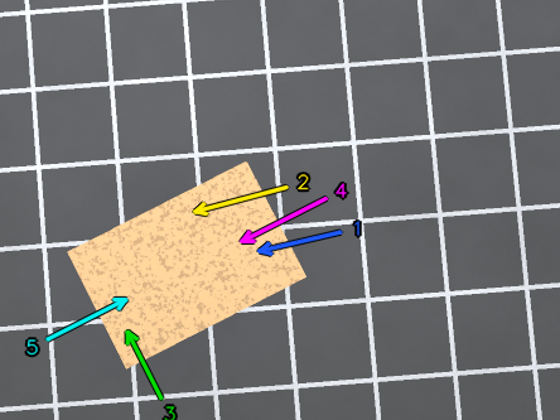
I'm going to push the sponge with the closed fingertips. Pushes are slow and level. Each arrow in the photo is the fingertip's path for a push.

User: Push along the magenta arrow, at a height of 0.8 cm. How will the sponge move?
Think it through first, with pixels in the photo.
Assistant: The push goes from (325, 198) to (242, 241).
In the photo, it goes mostly left.
The center of mass is at (186, 267).
The push's line passes through the center of mass.
Pushing left, through the center of mass, slides it with almost no turn.
Answer: It slides along with almost no turn.
